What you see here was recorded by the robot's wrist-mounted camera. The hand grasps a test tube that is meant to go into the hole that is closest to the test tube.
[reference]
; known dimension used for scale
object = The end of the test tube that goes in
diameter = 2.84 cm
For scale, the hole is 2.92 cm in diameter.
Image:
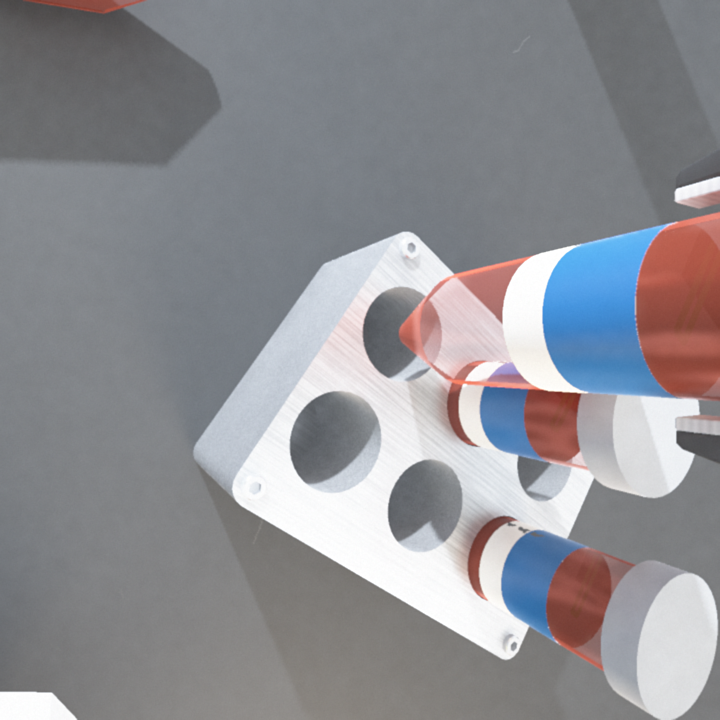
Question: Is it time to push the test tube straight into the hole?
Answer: Yes. It's lined up and straight, so guide it straight in.
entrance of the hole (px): (404, 334)
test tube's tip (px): (408, 333)
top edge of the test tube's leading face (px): (407, 322)
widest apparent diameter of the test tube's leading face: 23 px
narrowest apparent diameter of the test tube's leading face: 19 px
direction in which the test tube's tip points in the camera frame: [-0.48, 0.00, 0.88]
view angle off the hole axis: 34°
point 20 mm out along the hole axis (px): (445, 330)
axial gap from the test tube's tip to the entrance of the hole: 2.8 mm
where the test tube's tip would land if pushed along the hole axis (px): (403, 334)
